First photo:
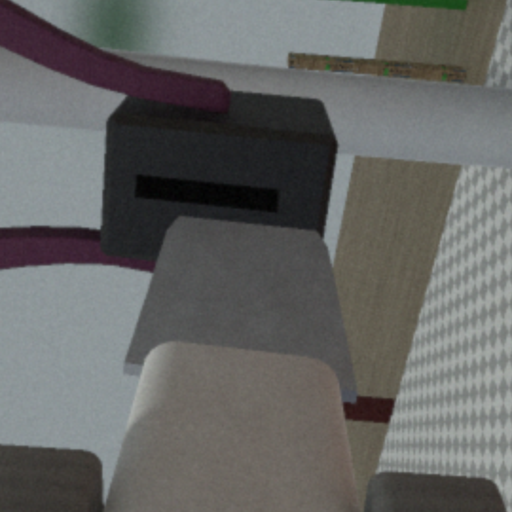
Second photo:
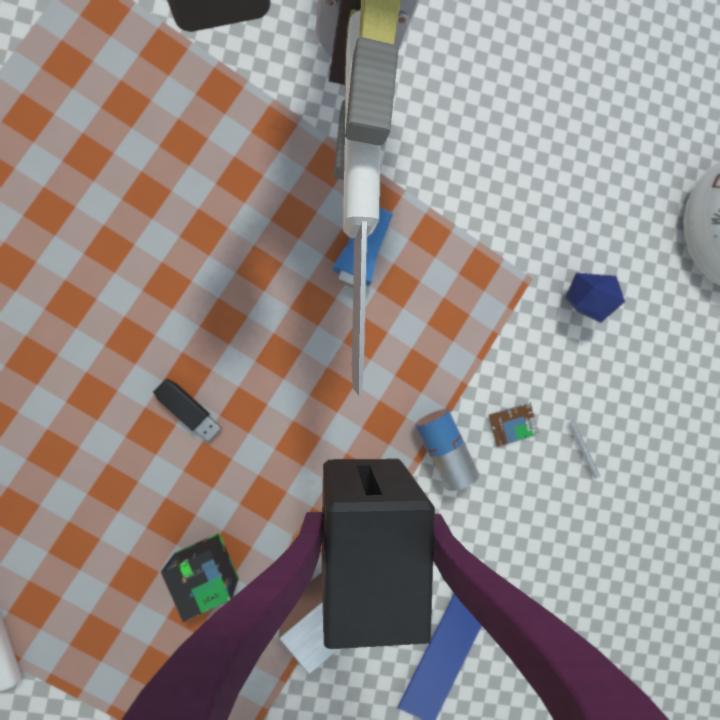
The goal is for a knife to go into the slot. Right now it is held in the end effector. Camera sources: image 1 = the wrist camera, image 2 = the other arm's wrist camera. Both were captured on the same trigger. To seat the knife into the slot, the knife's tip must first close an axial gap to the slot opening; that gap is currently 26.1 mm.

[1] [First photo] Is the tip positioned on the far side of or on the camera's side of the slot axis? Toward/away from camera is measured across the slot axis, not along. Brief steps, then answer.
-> The first photo: tip at (247, 225), slot at (206, 193)
The second photo: tip at (356, 391), slot at (368, 478)
Let g be the gap along the axis, d the offset away from the first photo's camera, and s the offset to the right in the first photo
s ≈ 7.9 mm
In the first photo it looks 3.7 mm out along the axis: 0.29 g + 0.95 d - 0.08 s = 3.7
In the second photo it looks 27.1 mm out along the axis: 0.95 g + 0.03 d + 0.31 s = 27.1
Solving: g = 26.1 mm, d = -3.4 mm
Final answer: Camera's side
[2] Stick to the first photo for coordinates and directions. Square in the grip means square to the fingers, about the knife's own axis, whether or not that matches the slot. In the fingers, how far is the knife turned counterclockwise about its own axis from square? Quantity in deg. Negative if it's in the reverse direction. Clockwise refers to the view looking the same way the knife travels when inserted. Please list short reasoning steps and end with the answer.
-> Across its tip, its midline runs from (181, 218) to (314, 232)
Square in the fingers, that would run from (180, 222) to (315, 228)
So it's rolled about 4° clockwise
Final answer: -4
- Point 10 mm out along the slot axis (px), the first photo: (203, 209)
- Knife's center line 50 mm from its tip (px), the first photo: (239, 376)
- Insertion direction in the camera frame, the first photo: [0.11, -0.36, 0.93]
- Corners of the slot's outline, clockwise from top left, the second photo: (356, 465), (369, 465), (382, 495), (365, 495)
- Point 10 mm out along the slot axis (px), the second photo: (368, 446)
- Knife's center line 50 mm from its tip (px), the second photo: (359, 236)
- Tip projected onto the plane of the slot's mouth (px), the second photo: (355, 470)
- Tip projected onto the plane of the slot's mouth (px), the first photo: (249, 181)
